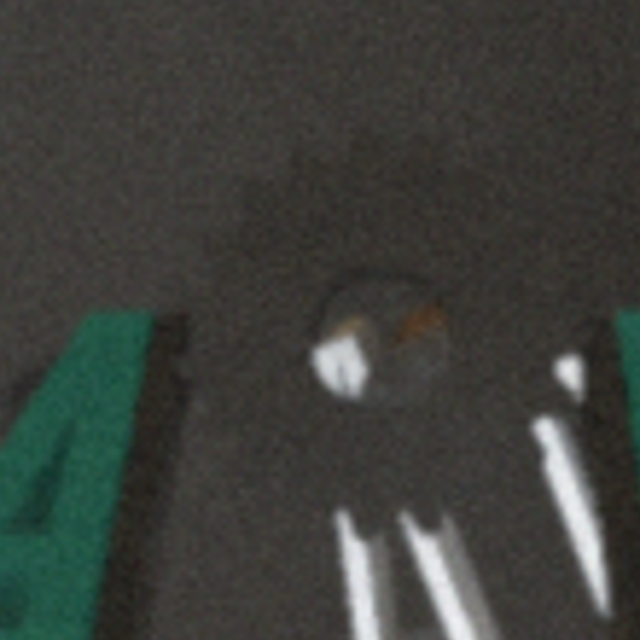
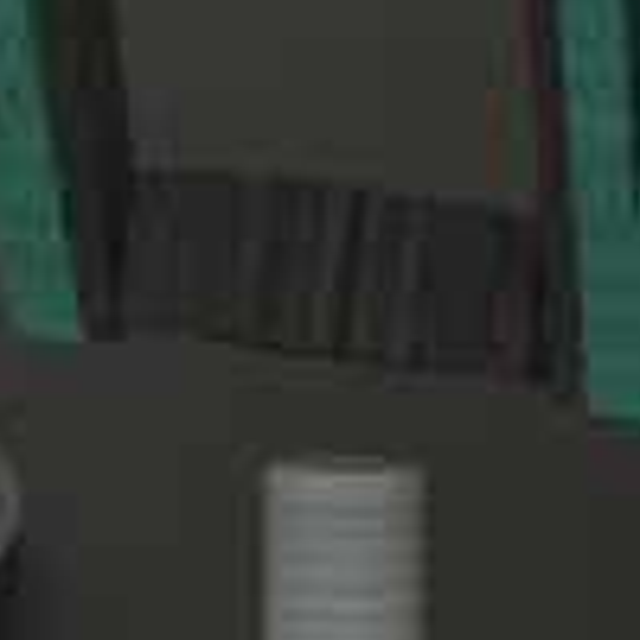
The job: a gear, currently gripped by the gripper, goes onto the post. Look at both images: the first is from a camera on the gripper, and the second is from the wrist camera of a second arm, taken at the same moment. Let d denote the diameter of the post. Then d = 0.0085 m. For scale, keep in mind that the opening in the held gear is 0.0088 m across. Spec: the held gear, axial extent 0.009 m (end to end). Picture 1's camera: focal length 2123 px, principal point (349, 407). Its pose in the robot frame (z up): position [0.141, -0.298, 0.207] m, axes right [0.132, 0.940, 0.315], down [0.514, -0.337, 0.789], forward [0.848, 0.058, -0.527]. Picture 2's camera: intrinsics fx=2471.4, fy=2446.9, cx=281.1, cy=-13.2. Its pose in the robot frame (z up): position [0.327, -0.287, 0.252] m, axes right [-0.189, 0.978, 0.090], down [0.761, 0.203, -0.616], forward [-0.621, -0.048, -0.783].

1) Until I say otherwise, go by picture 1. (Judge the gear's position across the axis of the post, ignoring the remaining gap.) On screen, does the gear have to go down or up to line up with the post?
Down
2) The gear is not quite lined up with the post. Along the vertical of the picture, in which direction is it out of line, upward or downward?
Upward
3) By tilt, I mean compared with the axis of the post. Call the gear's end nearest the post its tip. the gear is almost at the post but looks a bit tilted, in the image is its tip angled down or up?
its tip is angled down.
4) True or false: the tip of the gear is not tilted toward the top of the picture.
True
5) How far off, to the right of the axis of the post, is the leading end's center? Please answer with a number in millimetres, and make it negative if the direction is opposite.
-2
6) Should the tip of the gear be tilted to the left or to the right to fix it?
The tip should be tilted to the right.
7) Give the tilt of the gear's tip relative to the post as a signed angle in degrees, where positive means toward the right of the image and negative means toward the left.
-6°
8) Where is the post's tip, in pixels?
(417, 405)
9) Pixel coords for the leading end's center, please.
(382, 345)
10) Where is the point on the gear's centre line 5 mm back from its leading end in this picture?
(381, 339)
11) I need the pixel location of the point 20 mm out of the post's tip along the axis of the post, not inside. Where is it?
(385, 435)
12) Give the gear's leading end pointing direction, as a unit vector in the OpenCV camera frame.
[0.03, 0.04, 1.00]
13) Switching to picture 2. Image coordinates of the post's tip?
(343, 464)
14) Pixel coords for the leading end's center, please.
(340, 356)
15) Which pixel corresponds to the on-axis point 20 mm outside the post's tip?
(342, 97)
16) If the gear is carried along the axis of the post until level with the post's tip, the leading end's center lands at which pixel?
(340, 455)
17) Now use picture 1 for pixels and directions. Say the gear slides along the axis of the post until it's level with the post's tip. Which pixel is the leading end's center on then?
(391, 340)
